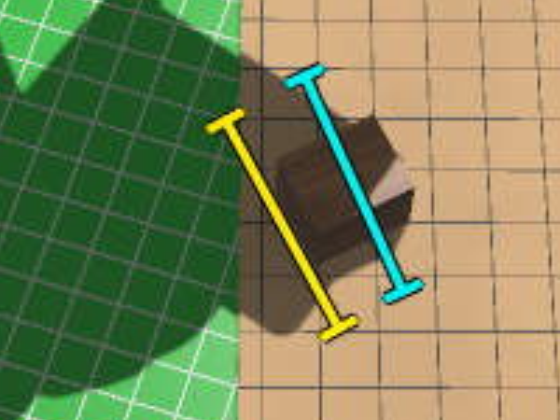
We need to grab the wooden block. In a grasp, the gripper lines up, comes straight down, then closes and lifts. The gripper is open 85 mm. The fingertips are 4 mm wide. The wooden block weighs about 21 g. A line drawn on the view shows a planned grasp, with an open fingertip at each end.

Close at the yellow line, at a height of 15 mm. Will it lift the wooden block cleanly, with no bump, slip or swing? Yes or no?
No
